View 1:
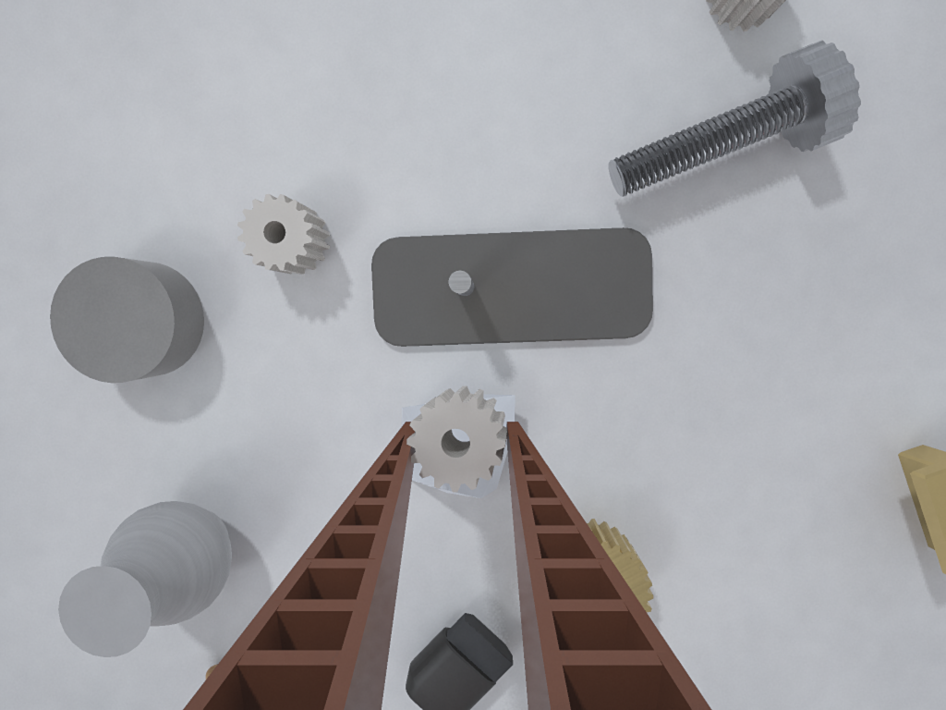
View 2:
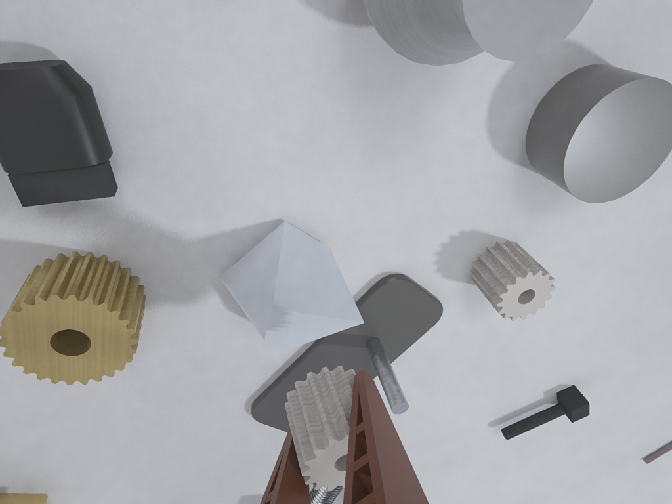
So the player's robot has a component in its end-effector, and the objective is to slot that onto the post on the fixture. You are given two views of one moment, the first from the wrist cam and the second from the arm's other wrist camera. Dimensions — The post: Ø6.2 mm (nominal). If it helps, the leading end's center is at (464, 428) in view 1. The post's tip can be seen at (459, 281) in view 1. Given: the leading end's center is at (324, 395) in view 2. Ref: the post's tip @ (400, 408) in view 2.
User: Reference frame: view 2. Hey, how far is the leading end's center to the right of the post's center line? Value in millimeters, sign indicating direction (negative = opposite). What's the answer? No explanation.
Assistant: -20.7

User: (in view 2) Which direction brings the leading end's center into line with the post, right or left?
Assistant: right

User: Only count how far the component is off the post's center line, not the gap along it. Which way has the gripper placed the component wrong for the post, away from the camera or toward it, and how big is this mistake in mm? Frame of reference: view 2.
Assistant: Toward the camera, 32.6 mm.

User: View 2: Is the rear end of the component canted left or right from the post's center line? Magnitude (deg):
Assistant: right, 4 deg

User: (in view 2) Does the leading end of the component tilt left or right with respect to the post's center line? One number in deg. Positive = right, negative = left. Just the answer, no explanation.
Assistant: -4
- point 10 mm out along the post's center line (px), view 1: (457, 280)
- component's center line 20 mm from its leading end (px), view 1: (455, 442)
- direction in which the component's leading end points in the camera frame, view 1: [0.08, -0.04, 1.00]
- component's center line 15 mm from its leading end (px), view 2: (340, 441)
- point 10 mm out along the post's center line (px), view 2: (411, 434)
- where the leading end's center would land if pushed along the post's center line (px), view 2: (318, 370)
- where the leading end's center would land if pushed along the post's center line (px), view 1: (465, 422)
